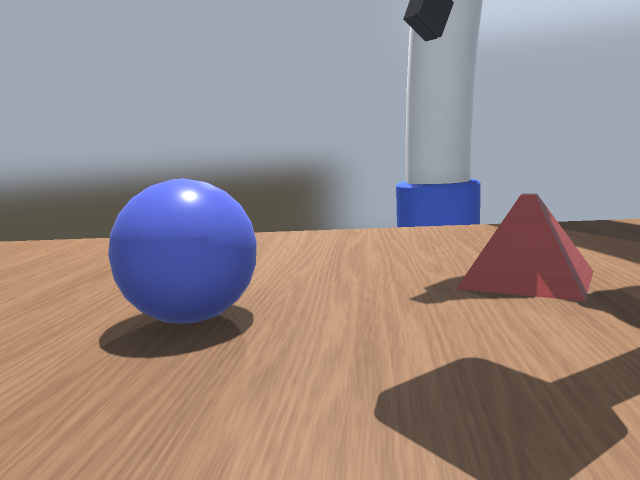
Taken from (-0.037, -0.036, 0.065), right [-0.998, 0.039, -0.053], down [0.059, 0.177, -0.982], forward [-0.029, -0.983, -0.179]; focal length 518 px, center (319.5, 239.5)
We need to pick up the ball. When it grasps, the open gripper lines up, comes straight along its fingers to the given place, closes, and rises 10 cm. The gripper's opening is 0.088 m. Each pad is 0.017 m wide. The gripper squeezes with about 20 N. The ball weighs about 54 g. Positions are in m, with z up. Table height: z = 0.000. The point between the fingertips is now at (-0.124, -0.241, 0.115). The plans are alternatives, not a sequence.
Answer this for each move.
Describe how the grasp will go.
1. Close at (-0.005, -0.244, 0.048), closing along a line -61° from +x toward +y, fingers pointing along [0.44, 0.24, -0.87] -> It slips out as the fingers close.
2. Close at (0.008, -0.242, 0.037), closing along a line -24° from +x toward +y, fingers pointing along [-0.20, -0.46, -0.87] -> It's held firmly, and lifts cleanly.
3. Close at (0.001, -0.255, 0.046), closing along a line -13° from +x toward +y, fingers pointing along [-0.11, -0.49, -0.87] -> It slips out of the fingers as they lift.
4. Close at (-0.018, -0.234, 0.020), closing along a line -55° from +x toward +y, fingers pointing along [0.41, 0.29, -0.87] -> A finger catches its edge, and pushes it aside.
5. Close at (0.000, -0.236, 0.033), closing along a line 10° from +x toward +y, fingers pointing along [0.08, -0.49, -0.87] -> It's held firmly, and lifts cleanly.
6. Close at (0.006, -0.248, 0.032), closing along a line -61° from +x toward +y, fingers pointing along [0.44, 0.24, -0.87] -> It's held firmly, and lifts cleanly.
